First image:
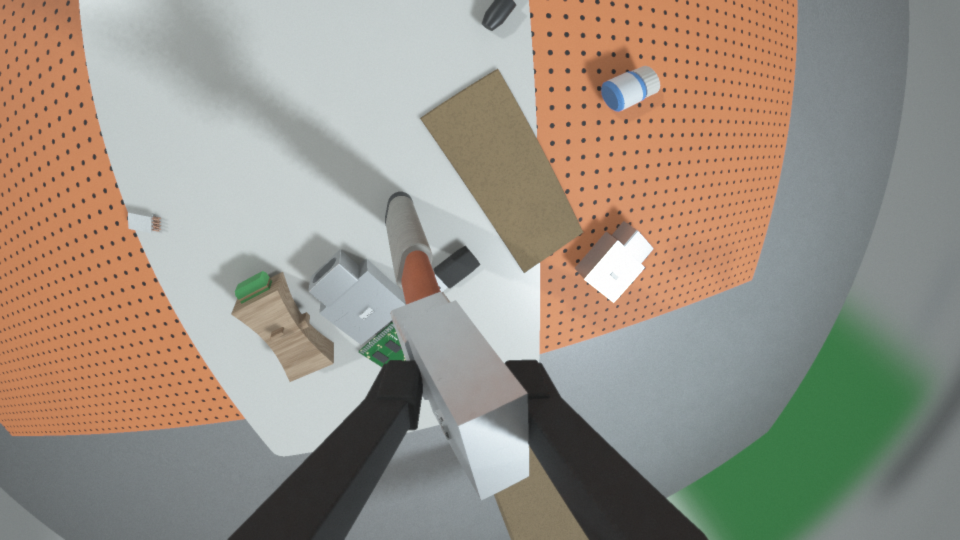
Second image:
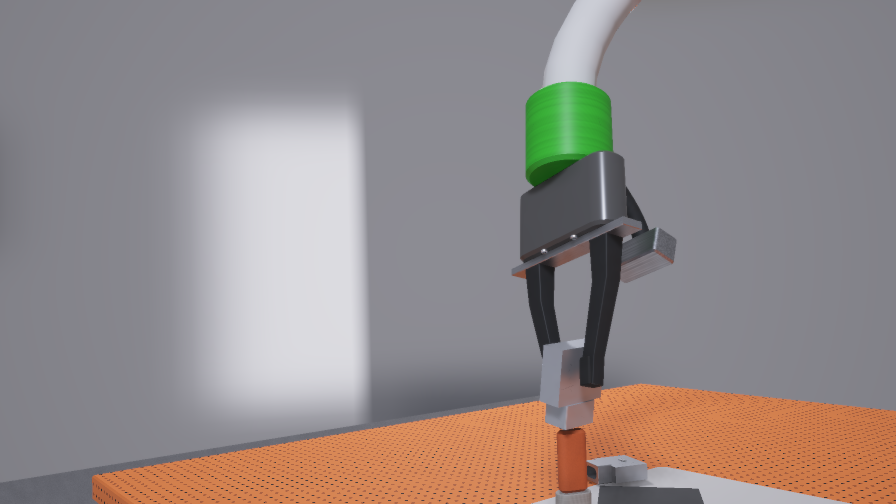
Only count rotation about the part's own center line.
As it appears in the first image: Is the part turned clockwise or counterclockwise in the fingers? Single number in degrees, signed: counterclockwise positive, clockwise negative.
8
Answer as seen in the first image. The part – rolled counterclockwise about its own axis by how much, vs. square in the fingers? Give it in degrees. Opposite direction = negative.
8
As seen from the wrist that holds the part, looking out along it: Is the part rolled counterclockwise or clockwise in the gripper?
Counterclockwise
